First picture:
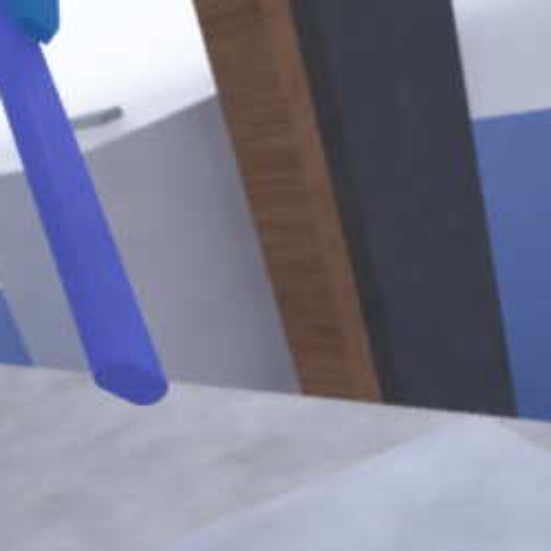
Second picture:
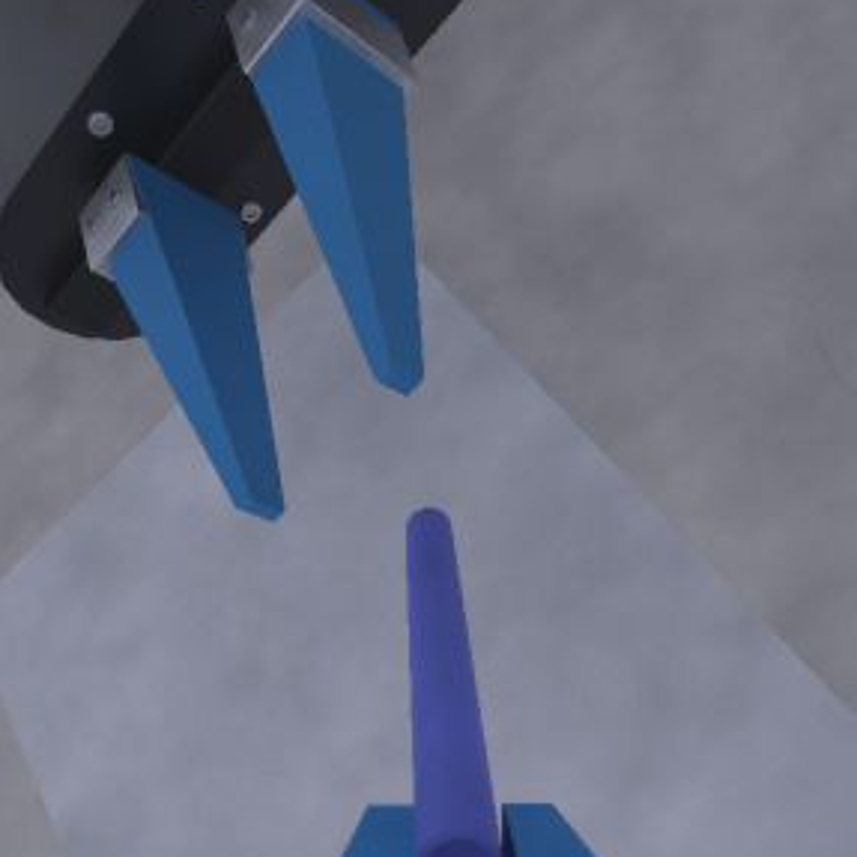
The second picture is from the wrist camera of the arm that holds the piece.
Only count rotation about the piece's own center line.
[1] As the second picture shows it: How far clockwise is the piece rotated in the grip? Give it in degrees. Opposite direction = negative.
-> -8
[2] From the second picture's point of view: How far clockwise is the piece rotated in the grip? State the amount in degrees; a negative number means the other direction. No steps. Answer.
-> -8
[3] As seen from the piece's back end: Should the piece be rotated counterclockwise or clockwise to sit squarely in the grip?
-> Clockwise
